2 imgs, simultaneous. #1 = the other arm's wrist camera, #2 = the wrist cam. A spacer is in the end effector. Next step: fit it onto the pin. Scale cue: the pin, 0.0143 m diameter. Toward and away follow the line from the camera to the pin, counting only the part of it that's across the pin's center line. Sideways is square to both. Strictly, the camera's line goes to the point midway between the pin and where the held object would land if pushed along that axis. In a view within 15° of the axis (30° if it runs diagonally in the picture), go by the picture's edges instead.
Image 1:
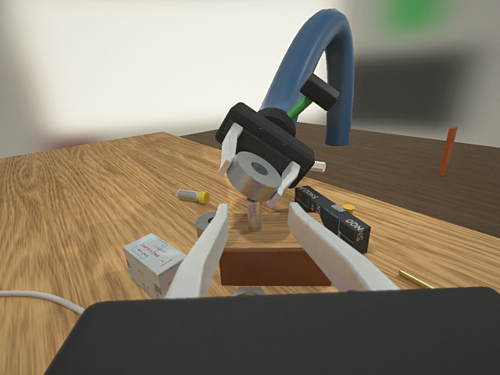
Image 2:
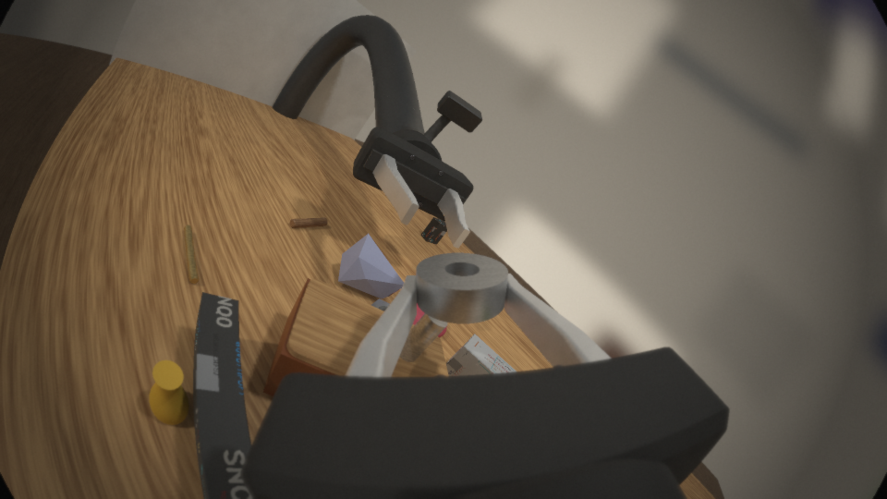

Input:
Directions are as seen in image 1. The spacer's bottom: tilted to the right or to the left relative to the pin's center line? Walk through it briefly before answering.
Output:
Bottom at (249, 183)
10 mm back along its center line: (254, 175)
If it were straight, that would be at (248, 173)
The difference has a component of 5.9 px to the right
At about 1.07 px/mm, that's 5.9 / 1.07 = 5.5 mm
Its tail end leans asin(5.5 / 10) = 33° that way, so its bottom points to the left
Answer: left
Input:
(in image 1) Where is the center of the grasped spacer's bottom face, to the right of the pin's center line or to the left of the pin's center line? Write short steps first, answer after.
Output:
Bottom at (249, 183), pin at (254, 198)
Gap along the axis ≈ 16.7 mm
Pushed straight on, it lands at (249, 199)
Its miss has a component of 4.3 px to the left
Scale that way ≈ 1.03 px/mm
Offset = 4.3 / 1.03 = 4.2 mm
Answer: left
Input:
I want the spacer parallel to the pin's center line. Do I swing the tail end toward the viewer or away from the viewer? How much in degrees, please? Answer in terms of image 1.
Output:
11 deg away
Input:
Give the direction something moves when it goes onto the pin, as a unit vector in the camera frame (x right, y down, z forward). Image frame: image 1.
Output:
[0.04, 0.93, 0.38]
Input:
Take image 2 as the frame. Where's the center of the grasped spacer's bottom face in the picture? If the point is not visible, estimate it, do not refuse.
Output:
(460, 299)
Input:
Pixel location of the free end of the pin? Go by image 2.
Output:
(437, 317)
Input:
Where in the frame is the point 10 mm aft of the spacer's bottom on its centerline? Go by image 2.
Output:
(461, 283)
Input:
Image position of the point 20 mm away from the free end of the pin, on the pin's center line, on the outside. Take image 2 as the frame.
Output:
(458, 293)
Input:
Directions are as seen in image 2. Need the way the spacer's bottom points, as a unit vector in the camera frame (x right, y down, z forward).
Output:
[-0.02, 0.94, 0.34]
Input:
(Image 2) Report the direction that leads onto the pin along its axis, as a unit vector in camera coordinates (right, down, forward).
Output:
[-0.59, 0.76, 0.29]
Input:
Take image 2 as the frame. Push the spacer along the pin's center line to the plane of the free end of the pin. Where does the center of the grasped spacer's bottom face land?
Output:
(443, 320)
